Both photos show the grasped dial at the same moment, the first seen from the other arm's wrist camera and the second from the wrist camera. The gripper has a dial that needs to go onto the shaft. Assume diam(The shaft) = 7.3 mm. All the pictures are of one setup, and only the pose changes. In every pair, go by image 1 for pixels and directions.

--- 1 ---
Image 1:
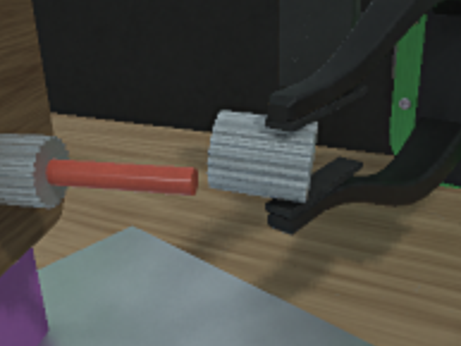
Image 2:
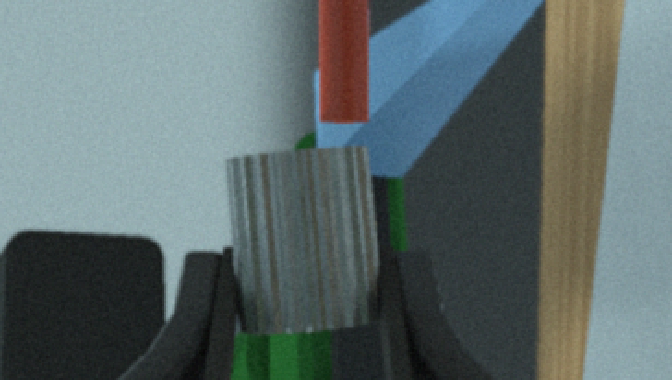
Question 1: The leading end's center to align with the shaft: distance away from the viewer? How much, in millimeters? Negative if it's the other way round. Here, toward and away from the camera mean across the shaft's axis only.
-2.5
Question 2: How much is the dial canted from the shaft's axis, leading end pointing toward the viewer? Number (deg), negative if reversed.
2
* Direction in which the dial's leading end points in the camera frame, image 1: [-0.96, -0.15, 0.26]
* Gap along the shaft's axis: 4.9 mm

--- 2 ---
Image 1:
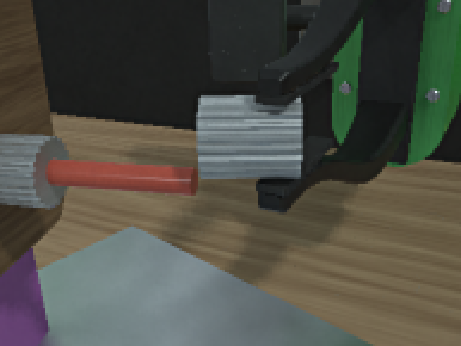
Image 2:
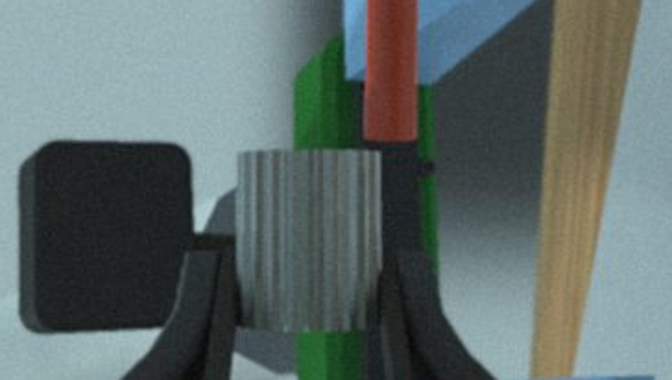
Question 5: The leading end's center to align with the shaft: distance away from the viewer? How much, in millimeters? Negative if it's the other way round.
3.2
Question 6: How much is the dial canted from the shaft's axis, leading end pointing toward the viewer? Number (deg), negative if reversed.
10
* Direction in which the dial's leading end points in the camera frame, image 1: [-0.99, 0.00, 0.13]
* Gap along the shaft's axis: 2.0 mm
